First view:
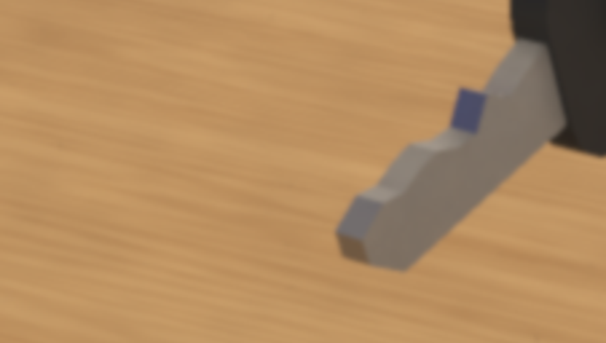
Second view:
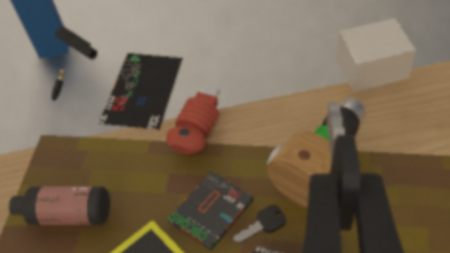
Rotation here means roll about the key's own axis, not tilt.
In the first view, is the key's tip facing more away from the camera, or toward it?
toward

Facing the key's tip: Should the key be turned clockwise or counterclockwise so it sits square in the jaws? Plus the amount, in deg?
5° clockwise

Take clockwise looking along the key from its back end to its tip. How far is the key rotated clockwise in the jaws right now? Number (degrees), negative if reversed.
5
